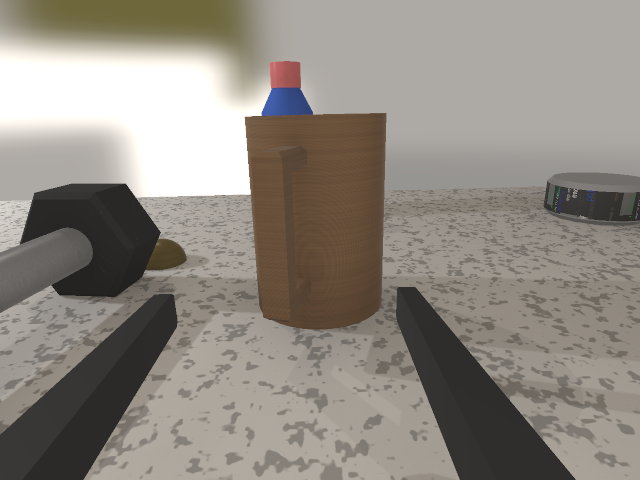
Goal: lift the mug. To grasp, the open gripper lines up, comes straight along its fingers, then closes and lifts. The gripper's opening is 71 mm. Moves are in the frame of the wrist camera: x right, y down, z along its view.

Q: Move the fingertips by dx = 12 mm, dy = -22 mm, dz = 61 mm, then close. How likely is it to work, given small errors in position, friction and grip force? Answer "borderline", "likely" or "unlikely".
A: likely
